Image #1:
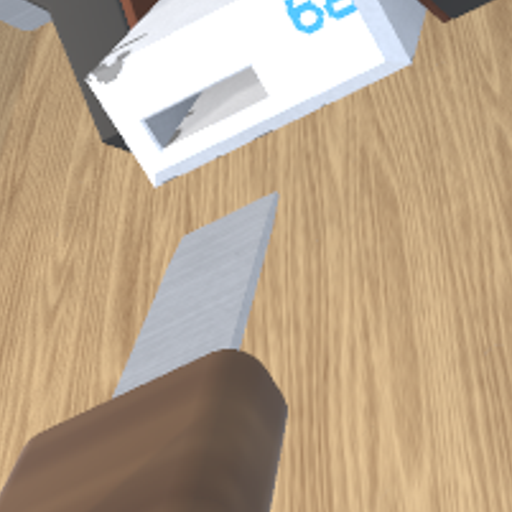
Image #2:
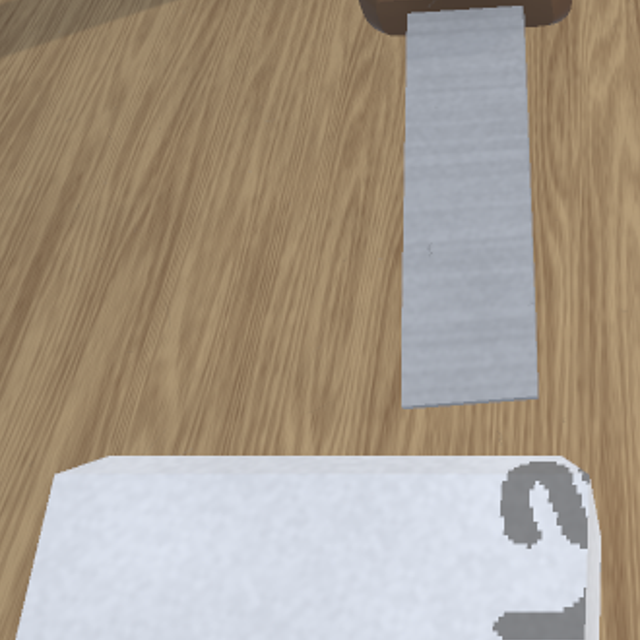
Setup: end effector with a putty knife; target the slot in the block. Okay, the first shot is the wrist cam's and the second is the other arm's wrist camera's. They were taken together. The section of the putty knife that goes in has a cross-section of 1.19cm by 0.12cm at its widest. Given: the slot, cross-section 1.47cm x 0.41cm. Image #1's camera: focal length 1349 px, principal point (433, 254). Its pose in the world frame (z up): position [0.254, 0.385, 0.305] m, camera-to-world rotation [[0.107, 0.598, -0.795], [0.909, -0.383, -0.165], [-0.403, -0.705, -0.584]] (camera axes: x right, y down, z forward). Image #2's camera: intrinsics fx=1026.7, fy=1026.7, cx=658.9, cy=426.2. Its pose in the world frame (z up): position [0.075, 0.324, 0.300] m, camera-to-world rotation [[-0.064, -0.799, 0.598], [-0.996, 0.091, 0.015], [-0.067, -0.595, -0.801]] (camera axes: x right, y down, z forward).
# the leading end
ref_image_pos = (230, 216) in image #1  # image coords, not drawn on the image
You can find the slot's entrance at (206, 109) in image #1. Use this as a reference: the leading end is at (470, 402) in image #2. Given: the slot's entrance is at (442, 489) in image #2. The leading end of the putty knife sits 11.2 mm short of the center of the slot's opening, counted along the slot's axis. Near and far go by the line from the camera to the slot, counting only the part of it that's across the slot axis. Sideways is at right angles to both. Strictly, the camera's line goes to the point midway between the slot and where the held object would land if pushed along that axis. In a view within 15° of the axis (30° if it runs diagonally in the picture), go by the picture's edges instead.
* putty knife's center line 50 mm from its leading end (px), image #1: (144, 463)
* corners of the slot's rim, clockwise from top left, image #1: (143, 121), (251, 67), (269, 98), (162, 150)
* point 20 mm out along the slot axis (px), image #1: (162, 175)
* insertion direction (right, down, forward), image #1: [0.07, -0.43, 0.90]
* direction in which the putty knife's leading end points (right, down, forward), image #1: [0.00, -0.40, 0.91]
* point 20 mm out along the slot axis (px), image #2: (461, 257)
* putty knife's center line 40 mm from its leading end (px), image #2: (466, 45)
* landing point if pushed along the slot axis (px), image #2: (460, 526)
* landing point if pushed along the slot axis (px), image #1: (250, 177)
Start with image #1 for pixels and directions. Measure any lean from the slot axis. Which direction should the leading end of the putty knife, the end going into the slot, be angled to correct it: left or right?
right
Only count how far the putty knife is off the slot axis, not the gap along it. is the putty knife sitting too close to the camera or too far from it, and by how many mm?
too far from the camera, 4.7 mm
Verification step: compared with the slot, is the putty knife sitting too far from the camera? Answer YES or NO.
YES
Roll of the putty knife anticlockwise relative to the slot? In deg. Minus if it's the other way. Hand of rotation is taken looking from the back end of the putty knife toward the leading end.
0
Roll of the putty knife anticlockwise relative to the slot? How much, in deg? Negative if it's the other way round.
0
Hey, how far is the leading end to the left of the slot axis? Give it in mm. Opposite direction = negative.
-8.2
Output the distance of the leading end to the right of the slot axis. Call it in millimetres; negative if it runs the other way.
8.2
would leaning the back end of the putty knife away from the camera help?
yes
